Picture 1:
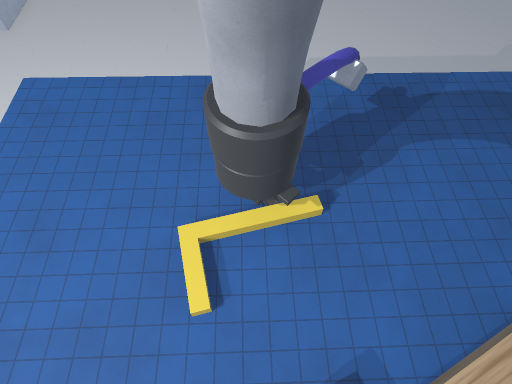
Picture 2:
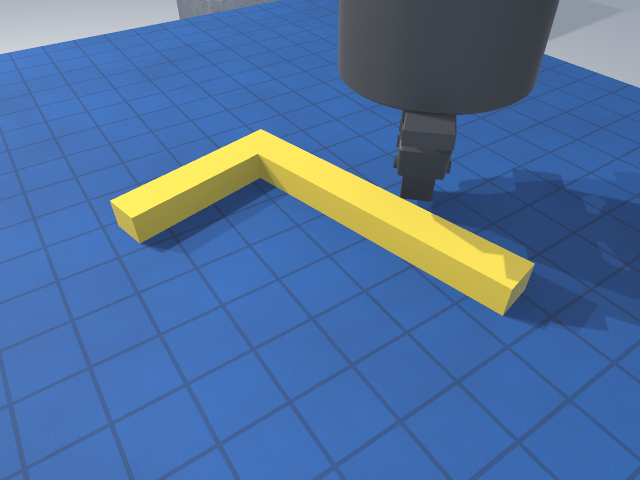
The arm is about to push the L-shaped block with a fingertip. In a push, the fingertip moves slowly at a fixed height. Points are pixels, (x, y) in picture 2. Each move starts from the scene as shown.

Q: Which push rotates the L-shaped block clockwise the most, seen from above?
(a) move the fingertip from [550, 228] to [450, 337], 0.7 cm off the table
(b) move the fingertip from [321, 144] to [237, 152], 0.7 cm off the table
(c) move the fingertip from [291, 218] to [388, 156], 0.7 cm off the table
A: (a)

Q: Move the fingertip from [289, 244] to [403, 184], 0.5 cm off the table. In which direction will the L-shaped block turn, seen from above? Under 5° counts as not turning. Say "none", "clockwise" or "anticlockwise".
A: anticlockwise

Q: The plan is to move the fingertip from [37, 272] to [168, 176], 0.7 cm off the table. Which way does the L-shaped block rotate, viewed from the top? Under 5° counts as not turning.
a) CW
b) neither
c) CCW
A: a

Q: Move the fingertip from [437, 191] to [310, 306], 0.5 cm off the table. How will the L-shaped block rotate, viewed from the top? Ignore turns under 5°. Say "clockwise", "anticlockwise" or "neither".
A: clockwise

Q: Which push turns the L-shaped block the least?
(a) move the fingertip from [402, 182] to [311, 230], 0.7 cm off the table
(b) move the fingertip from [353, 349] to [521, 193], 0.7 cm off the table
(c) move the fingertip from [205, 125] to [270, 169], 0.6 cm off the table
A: (c)
